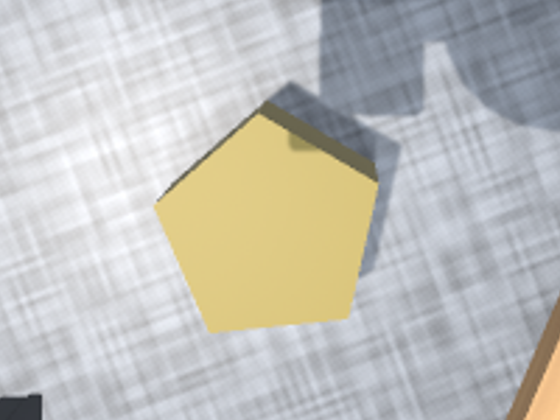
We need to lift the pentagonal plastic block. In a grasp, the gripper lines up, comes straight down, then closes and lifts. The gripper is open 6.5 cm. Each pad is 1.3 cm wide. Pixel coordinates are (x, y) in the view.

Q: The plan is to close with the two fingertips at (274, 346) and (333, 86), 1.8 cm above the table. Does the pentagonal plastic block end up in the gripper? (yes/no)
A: yes
